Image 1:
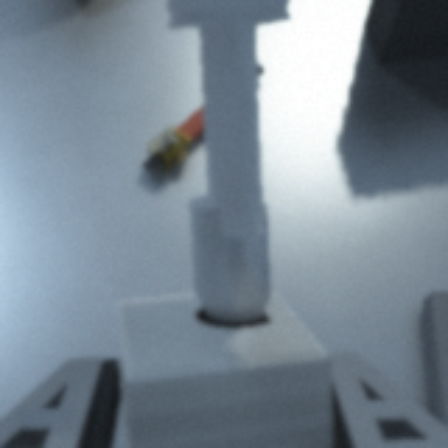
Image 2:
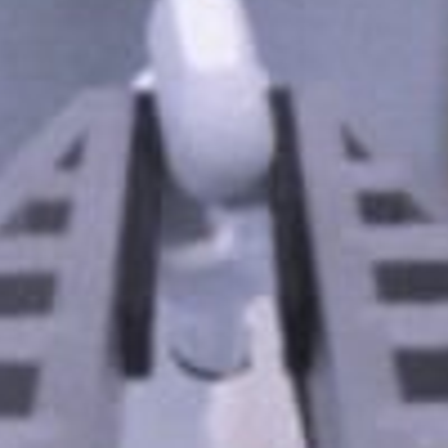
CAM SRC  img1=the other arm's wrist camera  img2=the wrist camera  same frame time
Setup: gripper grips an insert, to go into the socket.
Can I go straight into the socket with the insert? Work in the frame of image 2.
Yes. It's lined up and straight, so guide it straight in.
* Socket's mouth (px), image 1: (239, 312)
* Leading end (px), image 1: (238, 311)
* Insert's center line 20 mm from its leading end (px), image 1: (232, 157)
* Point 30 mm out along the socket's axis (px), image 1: (229, 76)
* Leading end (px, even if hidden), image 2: (215, 330)
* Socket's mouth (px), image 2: (216, 331)
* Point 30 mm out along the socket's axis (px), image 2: (213, 230)
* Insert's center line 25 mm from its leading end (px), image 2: (213, 249)
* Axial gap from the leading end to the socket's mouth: 0.1 mm
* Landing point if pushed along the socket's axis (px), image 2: (215, 331)
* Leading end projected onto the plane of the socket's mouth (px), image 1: (238, 313)
